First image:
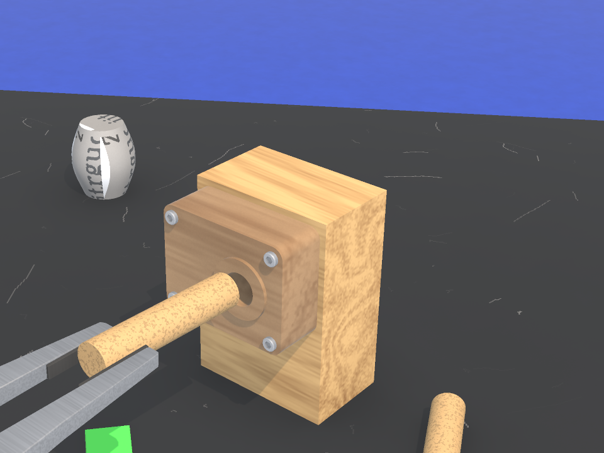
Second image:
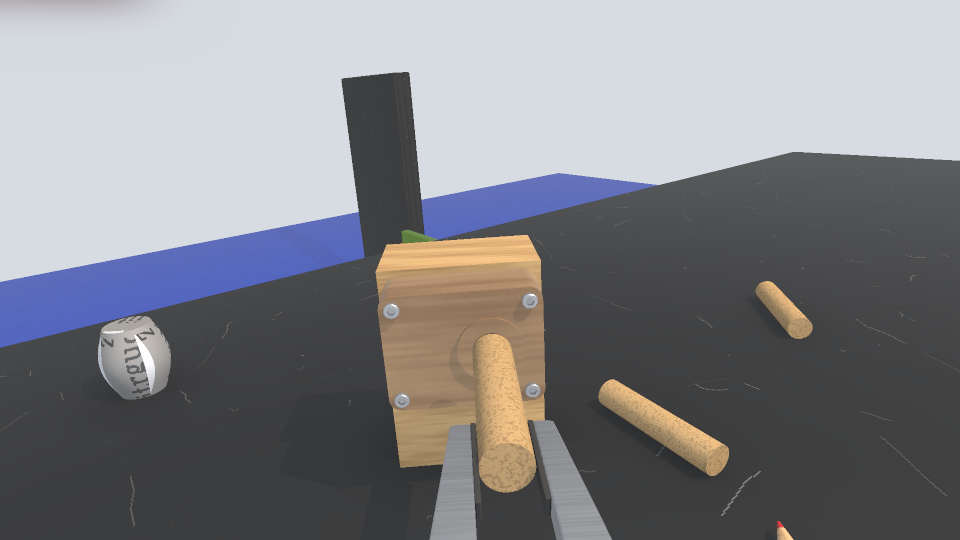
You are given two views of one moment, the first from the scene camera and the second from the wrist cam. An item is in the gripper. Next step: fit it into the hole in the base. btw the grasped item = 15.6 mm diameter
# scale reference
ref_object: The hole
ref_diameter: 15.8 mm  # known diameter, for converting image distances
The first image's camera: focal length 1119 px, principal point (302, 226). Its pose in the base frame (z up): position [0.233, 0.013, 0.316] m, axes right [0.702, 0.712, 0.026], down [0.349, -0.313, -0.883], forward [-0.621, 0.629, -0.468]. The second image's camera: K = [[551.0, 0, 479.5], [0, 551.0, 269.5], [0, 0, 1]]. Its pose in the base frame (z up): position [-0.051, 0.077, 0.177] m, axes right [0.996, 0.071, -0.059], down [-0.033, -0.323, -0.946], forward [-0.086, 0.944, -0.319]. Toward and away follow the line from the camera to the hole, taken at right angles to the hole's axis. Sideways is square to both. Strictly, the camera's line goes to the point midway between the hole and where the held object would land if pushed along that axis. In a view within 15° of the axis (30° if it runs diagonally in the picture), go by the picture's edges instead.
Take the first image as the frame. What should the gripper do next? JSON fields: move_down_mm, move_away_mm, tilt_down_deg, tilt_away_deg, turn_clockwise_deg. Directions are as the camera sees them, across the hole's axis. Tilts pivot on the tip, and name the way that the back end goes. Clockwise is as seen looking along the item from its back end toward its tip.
{"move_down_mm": 2.7, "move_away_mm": 2.2, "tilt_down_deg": 2, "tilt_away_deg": 1, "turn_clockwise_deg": 0}
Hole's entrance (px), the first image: (238, 289)
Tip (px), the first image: (225, 290)
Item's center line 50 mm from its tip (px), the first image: (135, 338)
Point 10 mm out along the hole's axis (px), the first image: (222, 299)
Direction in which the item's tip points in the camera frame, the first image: [0.63, -0.32, 0.71]
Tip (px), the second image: (492, 352)
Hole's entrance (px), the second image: (491, 350)
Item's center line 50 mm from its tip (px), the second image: (501, 422)
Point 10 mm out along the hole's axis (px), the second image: (493, 362)
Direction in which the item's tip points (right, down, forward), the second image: [-0.04, -0.29, 0.96]
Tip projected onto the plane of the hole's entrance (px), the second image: (490, 343)
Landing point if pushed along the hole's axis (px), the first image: (238, 282)
